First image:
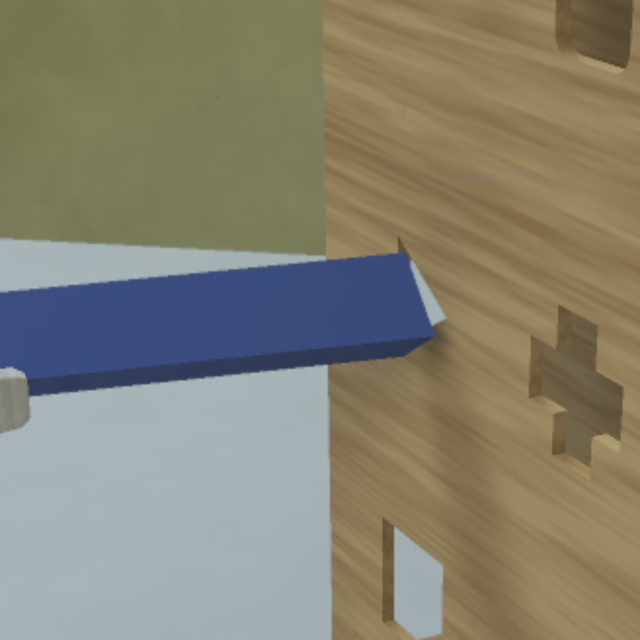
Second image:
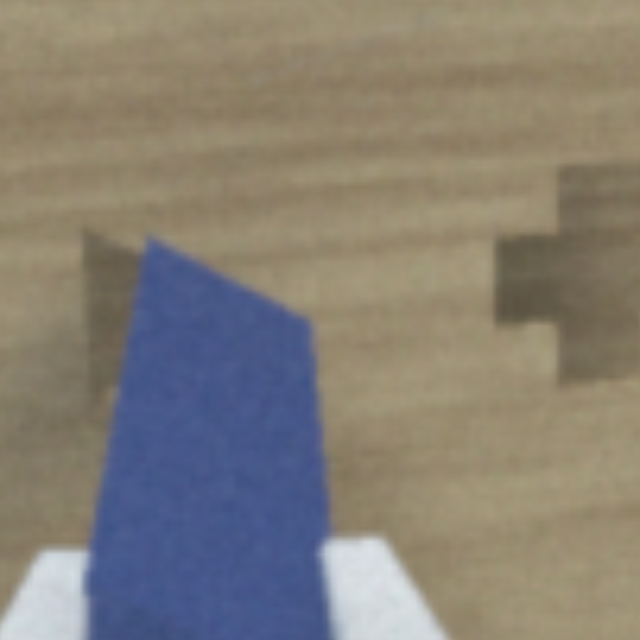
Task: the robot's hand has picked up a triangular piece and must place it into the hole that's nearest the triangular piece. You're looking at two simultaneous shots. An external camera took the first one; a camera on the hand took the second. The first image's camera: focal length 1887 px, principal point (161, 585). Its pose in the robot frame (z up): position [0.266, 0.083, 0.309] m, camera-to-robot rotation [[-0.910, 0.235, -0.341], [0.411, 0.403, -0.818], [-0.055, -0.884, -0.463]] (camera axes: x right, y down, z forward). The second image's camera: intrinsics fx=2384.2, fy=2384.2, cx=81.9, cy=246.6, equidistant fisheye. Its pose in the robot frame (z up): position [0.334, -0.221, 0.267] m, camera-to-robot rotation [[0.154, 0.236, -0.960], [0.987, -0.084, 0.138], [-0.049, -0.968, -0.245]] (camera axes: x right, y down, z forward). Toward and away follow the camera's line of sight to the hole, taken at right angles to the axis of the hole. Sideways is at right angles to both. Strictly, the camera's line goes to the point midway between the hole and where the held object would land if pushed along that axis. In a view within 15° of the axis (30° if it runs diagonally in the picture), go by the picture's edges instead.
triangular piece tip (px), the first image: (414, 315)
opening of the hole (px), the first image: (413, 298)
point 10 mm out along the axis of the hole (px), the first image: (361, 309)
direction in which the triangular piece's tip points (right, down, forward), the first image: [0.98, -0.12, 0.16]
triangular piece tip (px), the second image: (204, 323)
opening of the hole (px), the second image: (141, 315)
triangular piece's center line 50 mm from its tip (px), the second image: (192, 485)
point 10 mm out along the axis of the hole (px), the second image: (155, 342)
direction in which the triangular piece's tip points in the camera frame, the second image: [0.07, -0.23, 0.97]
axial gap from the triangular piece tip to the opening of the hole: 0.0031 m
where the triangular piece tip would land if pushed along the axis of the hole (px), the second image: (199, 315)
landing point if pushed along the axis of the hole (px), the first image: (430, 312)
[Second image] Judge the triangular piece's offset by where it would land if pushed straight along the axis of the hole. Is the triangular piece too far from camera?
Yes
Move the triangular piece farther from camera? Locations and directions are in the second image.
No
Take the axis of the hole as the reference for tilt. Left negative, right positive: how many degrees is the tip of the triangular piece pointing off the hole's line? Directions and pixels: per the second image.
9°
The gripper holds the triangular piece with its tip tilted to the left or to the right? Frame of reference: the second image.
The tip is tilted to the right.
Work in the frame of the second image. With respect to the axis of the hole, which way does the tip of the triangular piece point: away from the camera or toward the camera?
away
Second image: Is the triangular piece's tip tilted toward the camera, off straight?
No.
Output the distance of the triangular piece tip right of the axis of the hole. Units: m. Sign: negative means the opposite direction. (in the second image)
0.0051
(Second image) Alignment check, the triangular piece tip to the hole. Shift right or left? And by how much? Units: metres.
left, 0.0051 m
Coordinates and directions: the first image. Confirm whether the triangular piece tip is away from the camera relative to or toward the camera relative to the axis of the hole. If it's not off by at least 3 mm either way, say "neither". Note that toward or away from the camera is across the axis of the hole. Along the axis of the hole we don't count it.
toward
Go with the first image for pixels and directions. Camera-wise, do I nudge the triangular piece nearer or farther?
farther
